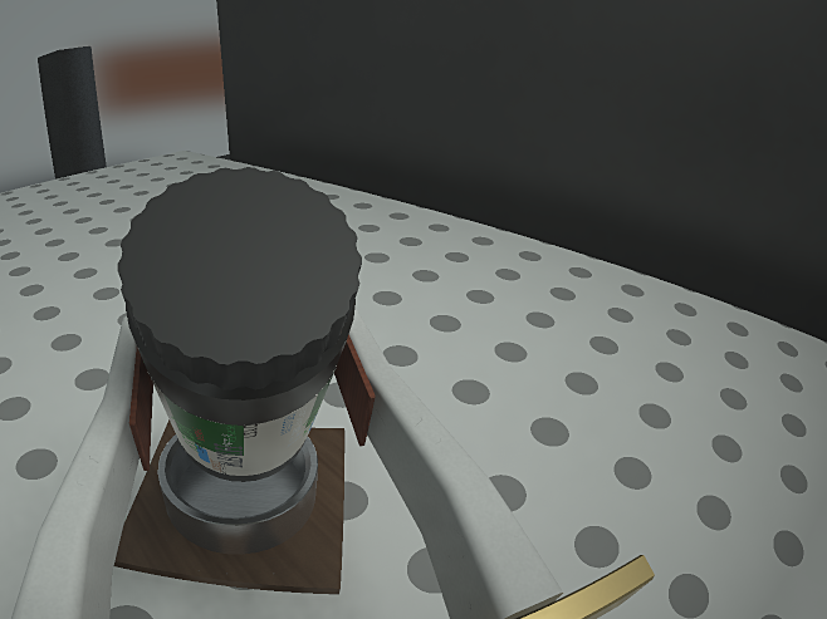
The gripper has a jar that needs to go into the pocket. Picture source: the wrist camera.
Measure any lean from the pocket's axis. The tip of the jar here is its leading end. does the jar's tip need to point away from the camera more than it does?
no
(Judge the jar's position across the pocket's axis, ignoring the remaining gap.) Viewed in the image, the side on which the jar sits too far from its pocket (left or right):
Right
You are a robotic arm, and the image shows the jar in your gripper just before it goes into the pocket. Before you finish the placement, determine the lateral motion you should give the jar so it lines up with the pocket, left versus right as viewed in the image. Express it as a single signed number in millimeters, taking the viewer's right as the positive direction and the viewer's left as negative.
-3 mm
